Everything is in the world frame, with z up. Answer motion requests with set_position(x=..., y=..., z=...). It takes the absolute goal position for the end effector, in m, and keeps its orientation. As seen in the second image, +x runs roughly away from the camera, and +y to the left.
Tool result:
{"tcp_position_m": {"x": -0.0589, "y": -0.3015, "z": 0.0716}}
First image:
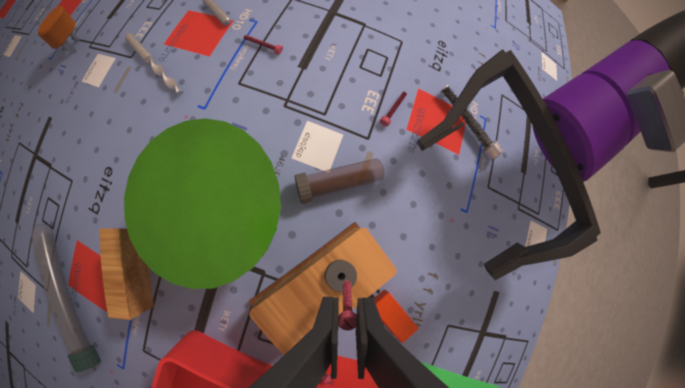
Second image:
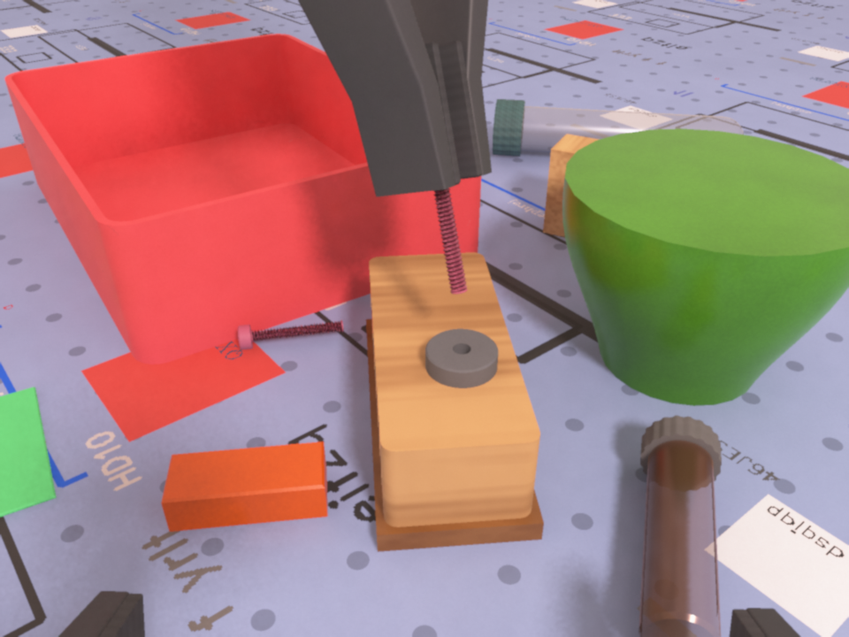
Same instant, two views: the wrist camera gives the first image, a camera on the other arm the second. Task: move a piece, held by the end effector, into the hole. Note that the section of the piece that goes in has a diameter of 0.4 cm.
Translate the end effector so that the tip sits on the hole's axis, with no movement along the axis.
set_position(x=-0.0597, y=-0.3024, z=0.0716)
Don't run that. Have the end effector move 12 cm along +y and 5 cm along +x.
set_position(x=-0.0089, y=-0.1815, z=0.0716)
